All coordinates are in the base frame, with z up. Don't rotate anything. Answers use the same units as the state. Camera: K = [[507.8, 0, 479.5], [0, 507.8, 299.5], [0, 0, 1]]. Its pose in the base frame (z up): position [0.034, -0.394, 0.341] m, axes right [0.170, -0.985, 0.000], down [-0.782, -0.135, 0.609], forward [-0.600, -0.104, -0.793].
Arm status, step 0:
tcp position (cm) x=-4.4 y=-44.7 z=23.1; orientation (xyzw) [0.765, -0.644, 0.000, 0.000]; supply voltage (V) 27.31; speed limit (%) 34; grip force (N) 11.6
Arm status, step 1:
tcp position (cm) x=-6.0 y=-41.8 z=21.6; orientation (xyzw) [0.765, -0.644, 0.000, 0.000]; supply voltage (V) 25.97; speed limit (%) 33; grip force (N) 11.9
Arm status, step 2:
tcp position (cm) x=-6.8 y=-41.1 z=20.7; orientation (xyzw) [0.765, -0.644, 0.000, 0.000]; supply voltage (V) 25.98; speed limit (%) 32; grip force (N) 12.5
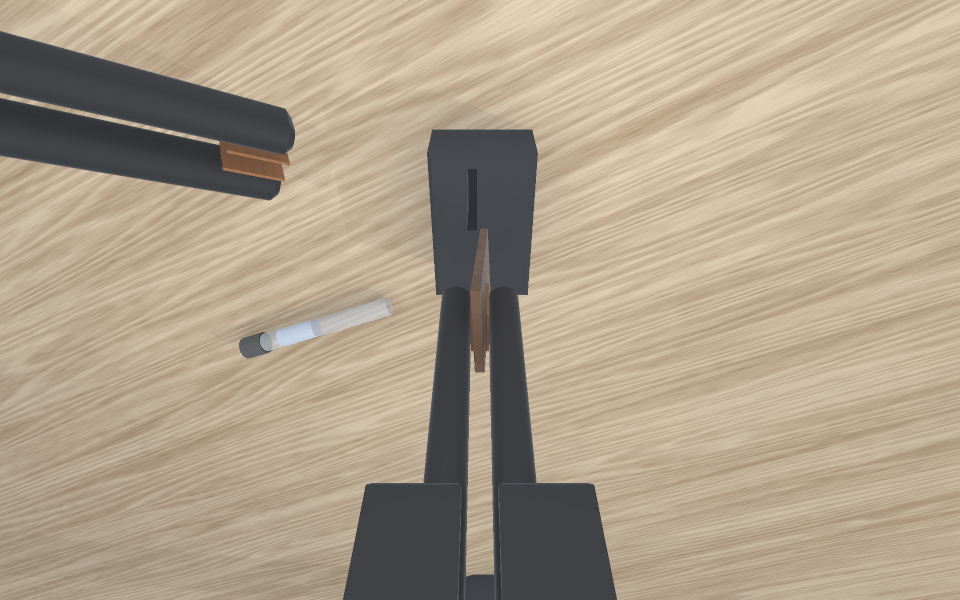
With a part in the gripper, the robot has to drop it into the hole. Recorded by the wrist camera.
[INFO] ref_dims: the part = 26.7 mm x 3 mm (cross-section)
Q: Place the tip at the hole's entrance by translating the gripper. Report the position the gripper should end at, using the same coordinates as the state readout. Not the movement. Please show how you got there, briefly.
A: Now at x=-6.8 y=-41.1 z=20.7
Move by x=1.9 y=0.9 z=-1.4
x: -6.8 + 1.9 = -4.9
y: -41.1 + 0.9 = -40.2
z: 20.7 - 1.4 = 19.3
So: x=-4.9 y=-40.2 z=19.3
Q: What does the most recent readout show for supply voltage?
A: 25.98 V
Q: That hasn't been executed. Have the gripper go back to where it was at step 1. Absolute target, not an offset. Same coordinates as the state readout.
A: x=-6.0 y=-41.8 z=21.6
